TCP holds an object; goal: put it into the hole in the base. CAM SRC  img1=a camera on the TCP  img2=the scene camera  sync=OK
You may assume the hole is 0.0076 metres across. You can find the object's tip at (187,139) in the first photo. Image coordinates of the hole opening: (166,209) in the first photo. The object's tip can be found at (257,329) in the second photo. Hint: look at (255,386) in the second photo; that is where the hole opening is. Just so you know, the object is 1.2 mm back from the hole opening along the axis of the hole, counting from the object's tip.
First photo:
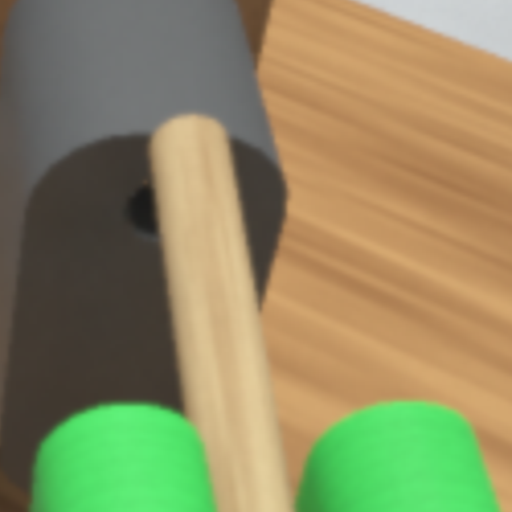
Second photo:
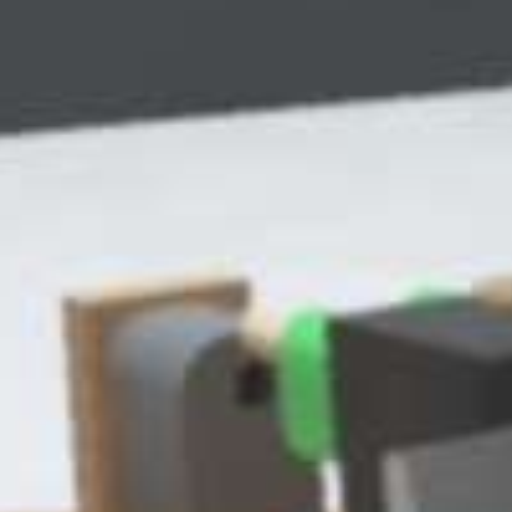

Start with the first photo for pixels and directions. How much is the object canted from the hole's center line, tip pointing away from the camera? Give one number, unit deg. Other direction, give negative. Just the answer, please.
-1
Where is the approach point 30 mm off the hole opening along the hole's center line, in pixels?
(212,435)
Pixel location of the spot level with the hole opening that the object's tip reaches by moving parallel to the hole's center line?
(185,131)
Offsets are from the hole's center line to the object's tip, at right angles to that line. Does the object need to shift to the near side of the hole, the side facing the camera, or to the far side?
far
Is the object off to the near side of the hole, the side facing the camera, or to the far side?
near
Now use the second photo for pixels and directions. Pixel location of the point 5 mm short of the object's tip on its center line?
(269,334)
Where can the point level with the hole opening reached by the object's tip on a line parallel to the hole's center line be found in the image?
(253,328)
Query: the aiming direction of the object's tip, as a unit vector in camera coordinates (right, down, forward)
[-0.38, -0.04, 0.93]
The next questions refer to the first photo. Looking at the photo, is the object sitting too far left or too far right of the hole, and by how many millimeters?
Too far right, 3 mm
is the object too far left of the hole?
no
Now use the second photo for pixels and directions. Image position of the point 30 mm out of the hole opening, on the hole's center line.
(339,415)
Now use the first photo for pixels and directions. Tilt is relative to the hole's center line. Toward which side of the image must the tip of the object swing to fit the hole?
Left
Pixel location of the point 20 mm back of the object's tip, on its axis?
(211,289)
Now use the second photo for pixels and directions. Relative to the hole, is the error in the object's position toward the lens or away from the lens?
Toward the lens
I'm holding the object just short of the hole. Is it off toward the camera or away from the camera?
It's off toward the camera.
